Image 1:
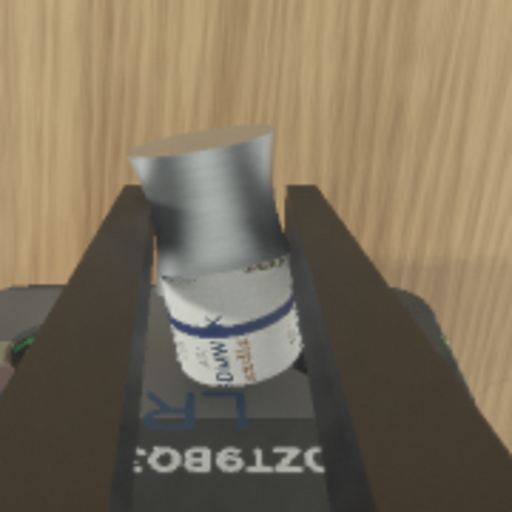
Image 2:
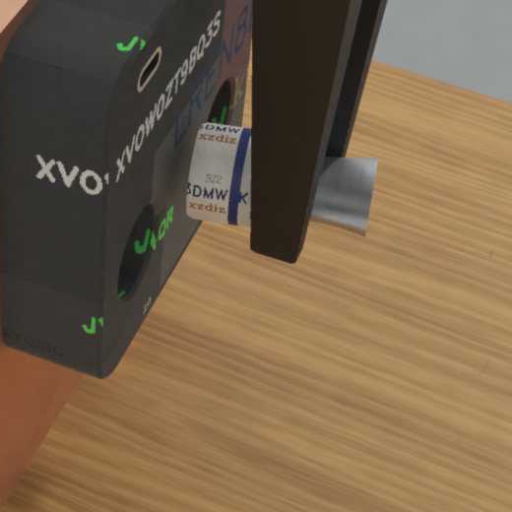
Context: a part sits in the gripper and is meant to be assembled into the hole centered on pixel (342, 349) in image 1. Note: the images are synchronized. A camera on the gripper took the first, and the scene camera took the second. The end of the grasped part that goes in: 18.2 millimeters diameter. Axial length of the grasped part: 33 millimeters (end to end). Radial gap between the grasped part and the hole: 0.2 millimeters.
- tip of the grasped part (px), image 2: (195, 169)
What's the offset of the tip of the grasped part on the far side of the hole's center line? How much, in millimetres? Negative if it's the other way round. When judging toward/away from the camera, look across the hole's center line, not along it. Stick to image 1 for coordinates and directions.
-10.8
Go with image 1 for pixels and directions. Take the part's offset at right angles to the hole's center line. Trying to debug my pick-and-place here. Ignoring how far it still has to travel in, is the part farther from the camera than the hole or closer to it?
Closer
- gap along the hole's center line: 4.4 mm
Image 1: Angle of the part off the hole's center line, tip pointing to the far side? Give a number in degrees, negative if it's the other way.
2
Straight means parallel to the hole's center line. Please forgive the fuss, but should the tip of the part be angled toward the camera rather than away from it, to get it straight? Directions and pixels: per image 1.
Yes
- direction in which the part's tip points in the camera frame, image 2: [-0.97, -0.16, 0.20]
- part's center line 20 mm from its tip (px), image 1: (217, 227)
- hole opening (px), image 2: (138, 251)
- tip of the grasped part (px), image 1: (241, 352)
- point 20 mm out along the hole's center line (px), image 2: (240, 283)
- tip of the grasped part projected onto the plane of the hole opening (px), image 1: (241, 379)
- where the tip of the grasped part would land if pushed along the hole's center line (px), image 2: (173, 163)
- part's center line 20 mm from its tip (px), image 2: (301, 185)
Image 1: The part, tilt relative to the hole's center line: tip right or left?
right
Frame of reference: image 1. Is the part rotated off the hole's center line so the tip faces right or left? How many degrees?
10° right
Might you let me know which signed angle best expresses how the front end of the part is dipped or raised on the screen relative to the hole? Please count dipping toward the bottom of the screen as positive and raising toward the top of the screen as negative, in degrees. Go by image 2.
+8°
